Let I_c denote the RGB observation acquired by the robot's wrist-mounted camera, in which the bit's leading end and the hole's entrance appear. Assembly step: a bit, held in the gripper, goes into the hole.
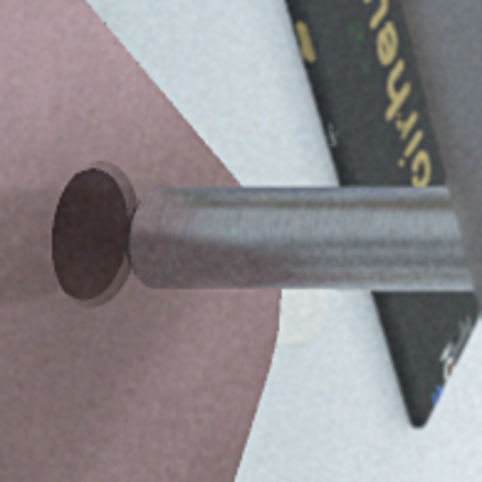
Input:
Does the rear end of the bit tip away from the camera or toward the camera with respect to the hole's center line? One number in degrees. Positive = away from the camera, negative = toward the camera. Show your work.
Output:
If it were straight, the bit would be seen about 60° from end-on
It's seen about 60° from end-on
Its rear end leans 60 - 60 = 0°
So: 0
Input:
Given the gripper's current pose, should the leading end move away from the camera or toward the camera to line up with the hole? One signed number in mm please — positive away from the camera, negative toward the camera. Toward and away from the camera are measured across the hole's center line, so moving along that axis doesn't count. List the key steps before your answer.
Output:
Leading end at (149, 237), hole at (97, 233)
Gap along the axis ≈ 3.8 mm
Pushed straight in, it lands at (90, 237)
Its miss has a component of 7.1 px toward the camera
Scale that way ≈ 9.43 px/mm
Offset = 7.1 / 9.43 = 0.8 mm
So: 0.8
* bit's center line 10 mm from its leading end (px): (305, 237)
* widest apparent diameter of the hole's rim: 132 px
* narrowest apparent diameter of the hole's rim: 78 px
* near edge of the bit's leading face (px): (125, 237)
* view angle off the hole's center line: 59 degrees
